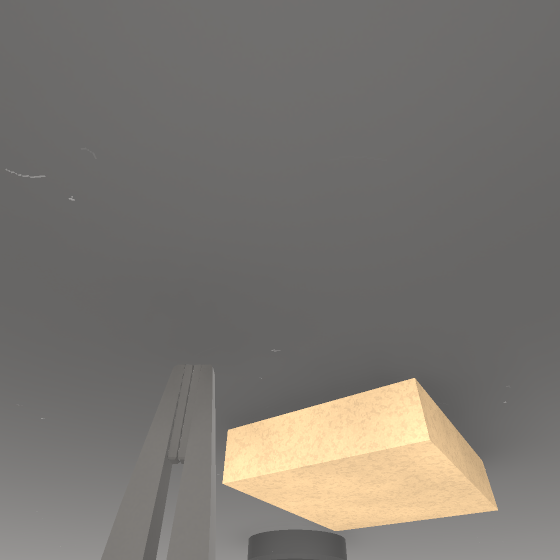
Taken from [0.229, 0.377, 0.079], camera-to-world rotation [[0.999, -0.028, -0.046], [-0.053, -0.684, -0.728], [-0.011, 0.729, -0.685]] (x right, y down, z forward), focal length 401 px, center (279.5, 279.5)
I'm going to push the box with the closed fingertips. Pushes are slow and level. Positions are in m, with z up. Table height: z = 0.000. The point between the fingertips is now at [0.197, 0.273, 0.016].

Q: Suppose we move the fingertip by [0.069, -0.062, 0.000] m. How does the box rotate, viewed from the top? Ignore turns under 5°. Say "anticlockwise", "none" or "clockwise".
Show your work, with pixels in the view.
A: The push goes from [195, 367] to [395, 444].
In the view, it goes mostly right.
The center of mass is at [366, 471]. Projected to the push's height, it's at [367, 479].
The push's line passes above the center of mass.
Pushing right, above the center of mass, turns it clockwise.
Answer: clockwise

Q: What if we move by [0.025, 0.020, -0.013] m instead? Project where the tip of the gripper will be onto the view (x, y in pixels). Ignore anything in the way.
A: [274, 286]
